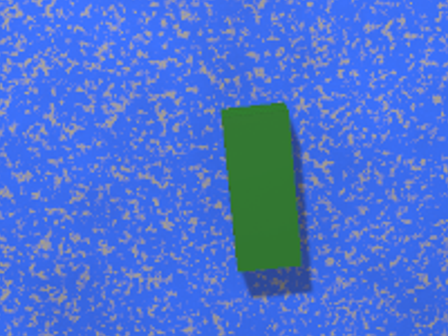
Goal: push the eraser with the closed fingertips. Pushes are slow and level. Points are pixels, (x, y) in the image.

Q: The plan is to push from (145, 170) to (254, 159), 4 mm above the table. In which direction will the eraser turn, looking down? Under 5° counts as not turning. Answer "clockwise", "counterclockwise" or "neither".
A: clockwise
